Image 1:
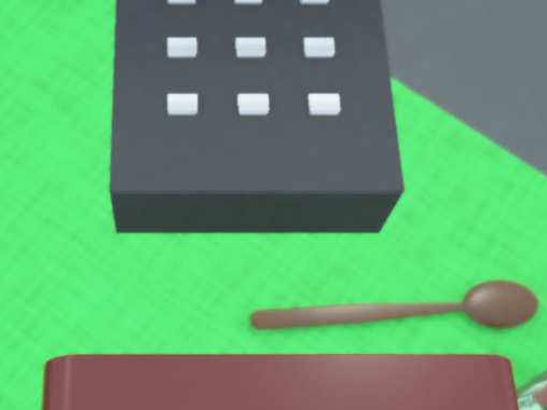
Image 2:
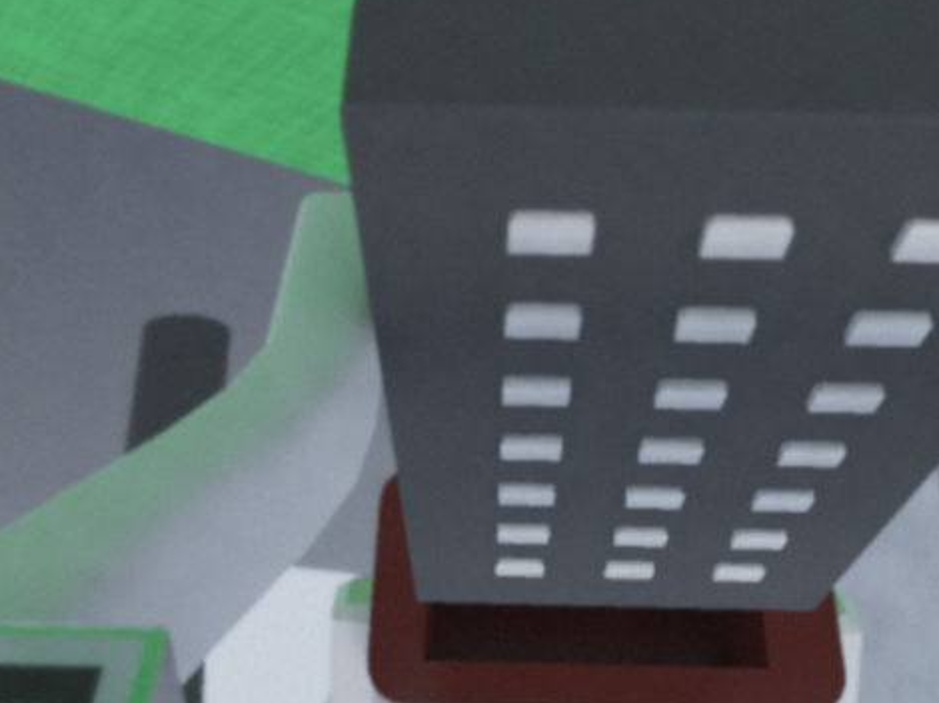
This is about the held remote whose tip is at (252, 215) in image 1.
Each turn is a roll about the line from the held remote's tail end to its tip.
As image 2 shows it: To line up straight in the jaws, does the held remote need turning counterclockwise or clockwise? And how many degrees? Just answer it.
0°

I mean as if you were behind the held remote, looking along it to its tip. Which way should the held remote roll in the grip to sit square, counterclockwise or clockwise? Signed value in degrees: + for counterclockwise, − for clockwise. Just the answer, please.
0

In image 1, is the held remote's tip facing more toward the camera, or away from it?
toward
